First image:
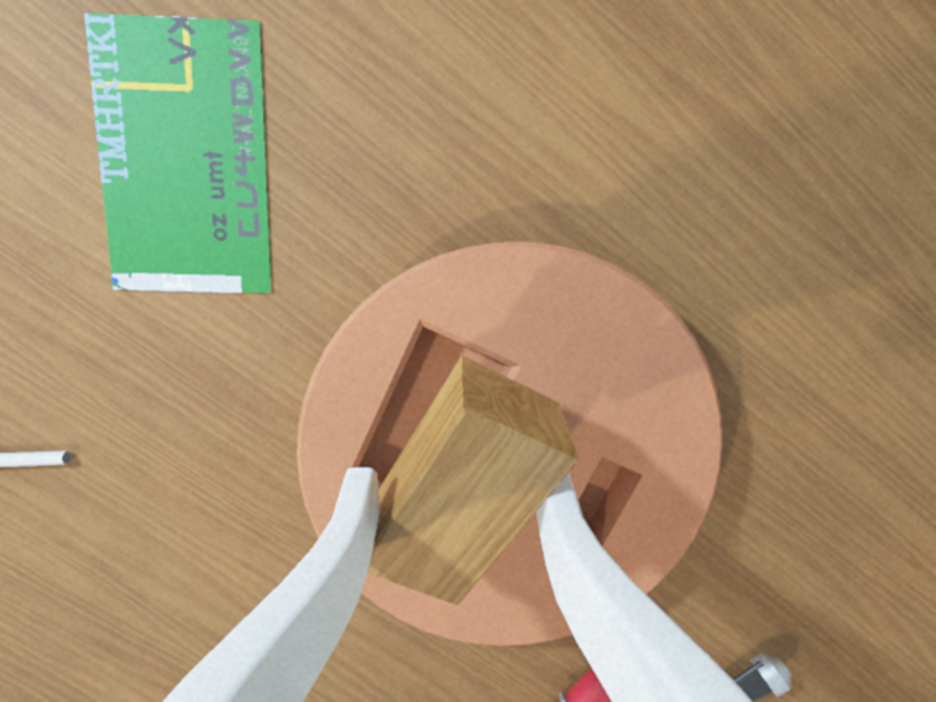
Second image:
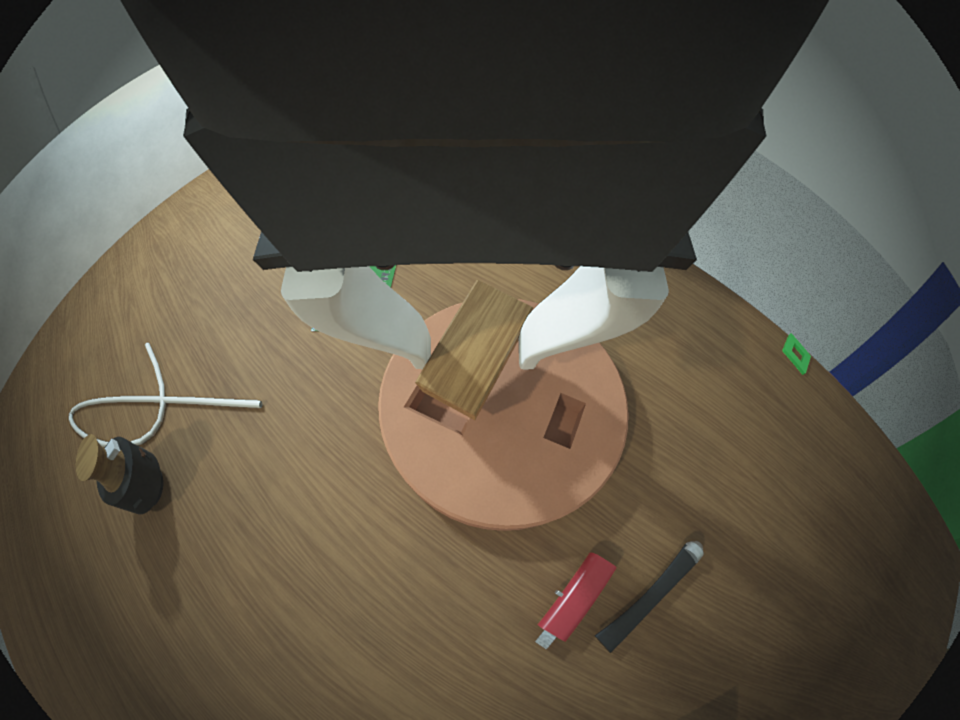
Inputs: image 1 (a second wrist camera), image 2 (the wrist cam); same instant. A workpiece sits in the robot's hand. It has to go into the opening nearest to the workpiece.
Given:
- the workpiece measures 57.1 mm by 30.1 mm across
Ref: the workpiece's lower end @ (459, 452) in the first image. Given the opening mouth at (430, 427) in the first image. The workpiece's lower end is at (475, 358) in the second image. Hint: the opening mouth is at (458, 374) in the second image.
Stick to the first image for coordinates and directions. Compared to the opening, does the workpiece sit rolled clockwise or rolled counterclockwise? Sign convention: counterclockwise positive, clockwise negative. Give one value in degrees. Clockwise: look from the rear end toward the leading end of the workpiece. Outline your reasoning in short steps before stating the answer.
Across its leading end, its midline runs from (416, 433) to (501, 471)
Matched to the opening, that would run from (415, 435) to (502, 469)
So it's rolled about 3° clockwise
Answer: -3

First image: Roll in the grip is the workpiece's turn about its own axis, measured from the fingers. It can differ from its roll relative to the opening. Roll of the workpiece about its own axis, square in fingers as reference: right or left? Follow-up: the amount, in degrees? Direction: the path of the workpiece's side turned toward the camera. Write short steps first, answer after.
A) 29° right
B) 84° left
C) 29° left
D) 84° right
Across its leading end, its midline runs from (416, 433) to (501, 471)
Square in the fingers, that would run from (411, 452) to (508, 452)
So it's rolled about 29° right
Answer: A

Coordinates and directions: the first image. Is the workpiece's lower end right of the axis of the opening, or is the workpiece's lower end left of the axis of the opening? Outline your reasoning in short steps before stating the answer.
Leading end at (459, 452), opening at (430, 427)
Gap along the axis ≈ 19.5 mm
Pushed straight in, it lands at (457, 429)
Its miss has a component of 27.8 px right
Scale that way ≈ 3.03 px/mm
Offset = 27.8 / 3.03 = 9.2 mm
Answer: right

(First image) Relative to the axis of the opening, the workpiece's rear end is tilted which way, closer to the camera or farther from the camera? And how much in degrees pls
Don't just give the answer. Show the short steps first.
If it were straight, the workpiece would be seen about 22° from end-on
It's seen about 38° from end-on
Its rear end leans 38 - 22 = 16° farther from the camera, so its leading end points closer to the camera
Answer: farther, 16°
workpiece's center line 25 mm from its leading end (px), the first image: (460, 518)
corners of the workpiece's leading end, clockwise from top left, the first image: (463, 357), (553, 401), (457, 530), (376, 498)
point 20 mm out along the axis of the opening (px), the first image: (428, 450)
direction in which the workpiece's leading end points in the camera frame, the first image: [0.00, -0.45, 0.89]
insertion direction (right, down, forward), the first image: [-0.03, -0.18, 0.98]
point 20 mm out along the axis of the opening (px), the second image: (458, 355)
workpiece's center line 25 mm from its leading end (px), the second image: (476, 343)
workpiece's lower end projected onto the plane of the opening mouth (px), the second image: (474, 376)
